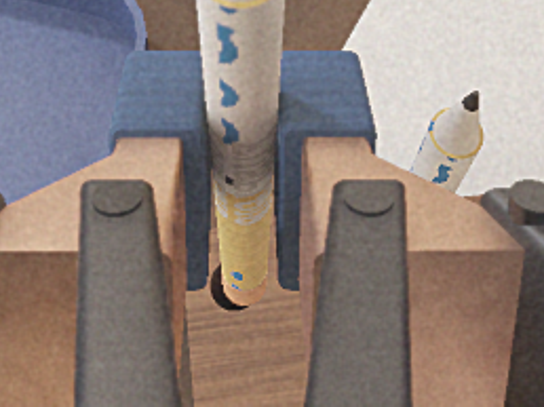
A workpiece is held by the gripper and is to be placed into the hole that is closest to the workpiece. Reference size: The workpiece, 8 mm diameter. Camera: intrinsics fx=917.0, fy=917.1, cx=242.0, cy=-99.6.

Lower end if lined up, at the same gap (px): (233, 251)
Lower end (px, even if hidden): (244, 283)

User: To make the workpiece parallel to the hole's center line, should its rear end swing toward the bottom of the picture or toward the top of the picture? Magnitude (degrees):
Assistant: 0°
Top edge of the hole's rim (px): (234, 259)
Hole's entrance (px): (234, 285)
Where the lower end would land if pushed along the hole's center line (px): (244, 313)

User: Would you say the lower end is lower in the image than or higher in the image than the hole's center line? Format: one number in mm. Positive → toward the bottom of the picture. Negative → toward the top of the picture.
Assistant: 5.6

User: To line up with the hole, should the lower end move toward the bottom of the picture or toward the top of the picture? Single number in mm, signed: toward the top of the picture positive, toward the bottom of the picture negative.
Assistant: 5.6
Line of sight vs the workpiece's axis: 13°
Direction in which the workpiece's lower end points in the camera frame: [0.01, 0.59, 0.81]
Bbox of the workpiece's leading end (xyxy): [228, 266, 261, 301]

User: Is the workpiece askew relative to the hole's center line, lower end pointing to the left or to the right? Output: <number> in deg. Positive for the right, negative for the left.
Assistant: 0

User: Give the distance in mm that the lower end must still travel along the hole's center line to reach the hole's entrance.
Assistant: Can't tell exactly when looking along the axis: probably 13 to 35 mm. A side view would help.
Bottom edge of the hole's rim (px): (234, 311)
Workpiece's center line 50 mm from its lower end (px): (243, 194)
